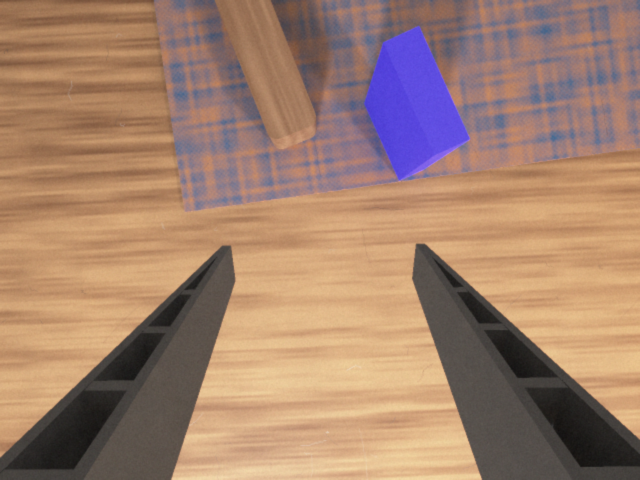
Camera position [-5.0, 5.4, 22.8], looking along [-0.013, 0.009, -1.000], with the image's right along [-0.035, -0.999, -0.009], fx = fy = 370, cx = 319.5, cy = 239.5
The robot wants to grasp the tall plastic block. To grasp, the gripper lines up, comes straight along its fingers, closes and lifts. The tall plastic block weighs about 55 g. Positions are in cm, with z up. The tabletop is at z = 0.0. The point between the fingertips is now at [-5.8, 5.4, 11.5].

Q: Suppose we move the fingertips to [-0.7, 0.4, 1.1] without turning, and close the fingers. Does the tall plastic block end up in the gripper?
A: Yes

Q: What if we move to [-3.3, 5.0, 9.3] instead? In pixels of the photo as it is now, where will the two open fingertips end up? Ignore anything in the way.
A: [256, 190] and [408, 188]

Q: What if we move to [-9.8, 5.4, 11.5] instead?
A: [238, 392] and [417, 391]

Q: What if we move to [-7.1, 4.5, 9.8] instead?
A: [274, 294] and [430, 292]

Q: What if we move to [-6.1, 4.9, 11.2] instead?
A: [252, 272] and [428, 270]
